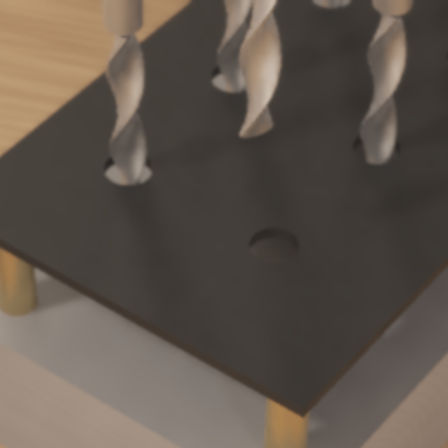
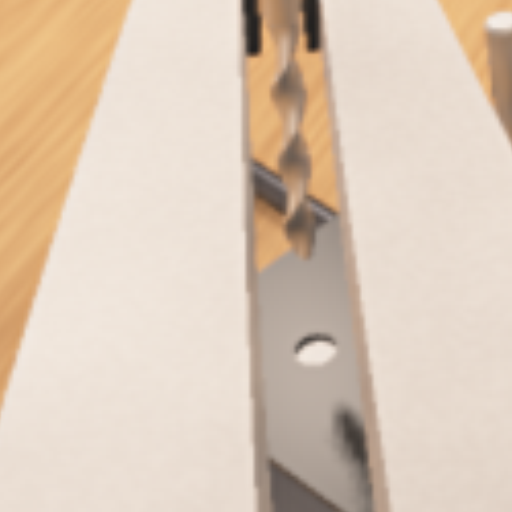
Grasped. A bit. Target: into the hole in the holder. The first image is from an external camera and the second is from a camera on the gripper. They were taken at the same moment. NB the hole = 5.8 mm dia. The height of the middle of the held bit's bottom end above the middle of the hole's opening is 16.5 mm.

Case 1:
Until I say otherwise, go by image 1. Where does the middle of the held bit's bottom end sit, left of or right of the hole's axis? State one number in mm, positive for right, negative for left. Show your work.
Lower end at (256, 129), hole at (274, 245)
Gap along the axis ≈ 16.5 mm
Pushed straight in, it lands at (251, 242)
Its miss has a component of 22.6 px left
Scale that way ≈ 8.69 px/mm
Offset = 22.6 / 8.69 = 2.6 mm
=> -2.6
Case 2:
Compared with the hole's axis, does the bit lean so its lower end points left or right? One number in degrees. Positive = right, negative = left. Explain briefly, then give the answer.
Lower end at (256, 129)
10 mm back along its center line: (260, 46)
If it were straight, that would be at (259, 52)
The difference has a component of 1.0 px right
At about 9.68 px/mm, that's 1.0 / 9.68 = 0.1 mm
Its top leans asin(0.1 / 10) = 1° that way, so its lower end points left
=> -1
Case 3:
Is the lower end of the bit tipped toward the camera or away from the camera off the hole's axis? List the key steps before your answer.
If it were straight, the bit would be seen about 50° from end-on
It's seen about 57° from end-on
Its top leans 57 - 50 = 7° away from the camera, so its lower end points toward the camera
=> Toward
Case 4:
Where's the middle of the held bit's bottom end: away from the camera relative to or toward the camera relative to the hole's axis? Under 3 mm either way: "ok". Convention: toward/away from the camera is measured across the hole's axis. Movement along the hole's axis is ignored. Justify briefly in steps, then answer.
Image 1: lower end at (256, 129), hole at (274, 245)
Image 2: lower end at (300, 249), hole at (315, 349)
Let g be the gap along the axis, d the offset away from image 1's camera, and s the offset to the right in image 1
s ≈ -2.6 mm
In image 1 it looks 12.2 mm out along the axis: 0.73 g + 0.69 d + 0.01 s = 12.2
In image 2 it looks 13.3 mm out along the axis: 0.71 g - 0.28 d - 0.65 s = 13.3
Solving: g = 16.5 mm, d = 0.3 mm
=> ok
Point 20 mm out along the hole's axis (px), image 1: (281, 106)
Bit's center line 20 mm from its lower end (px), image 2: (291, 132)
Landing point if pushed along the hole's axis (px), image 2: (322, 335)
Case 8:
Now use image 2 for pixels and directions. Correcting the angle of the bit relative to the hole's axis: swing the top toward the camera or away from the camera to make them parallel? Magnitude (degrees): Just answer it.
Away, 3 degrees
